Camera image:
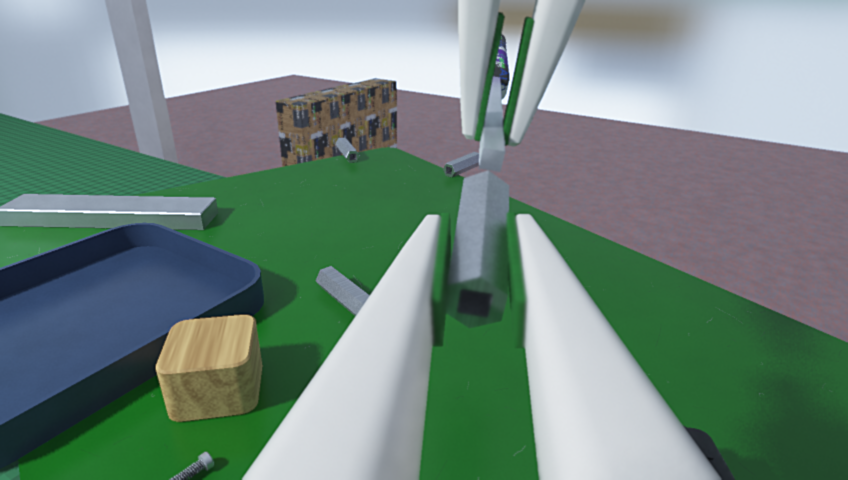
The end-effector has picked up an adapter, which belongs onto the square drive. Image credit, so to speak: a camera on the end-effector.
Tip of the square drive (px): x=491, y=160
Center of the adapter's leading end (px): x=484, y=192
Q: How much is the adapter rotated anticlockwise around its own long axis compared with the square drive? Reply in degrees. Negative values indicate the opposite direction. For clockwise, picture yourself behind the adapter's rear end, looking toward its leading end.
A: +2
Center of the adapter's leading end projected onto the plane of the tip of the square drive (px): x=484, y=183
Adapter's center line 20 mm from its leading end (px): x=480, y=231
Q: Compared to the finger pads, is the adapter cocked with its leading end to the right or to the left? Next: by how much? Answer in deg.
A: 3° right
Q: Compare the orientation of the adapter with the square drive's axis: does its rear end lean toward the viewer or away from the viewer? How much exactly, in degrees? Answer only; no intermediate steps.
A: 3° away
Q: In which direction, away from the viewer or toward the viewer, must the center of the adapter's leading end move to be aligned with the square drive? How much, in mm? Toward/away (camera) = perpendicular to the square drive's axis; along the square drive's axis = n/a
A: 7.1 mm toward
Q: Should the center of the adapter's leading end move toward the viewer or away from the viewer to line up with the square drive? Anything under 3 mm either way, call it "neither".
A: Toward
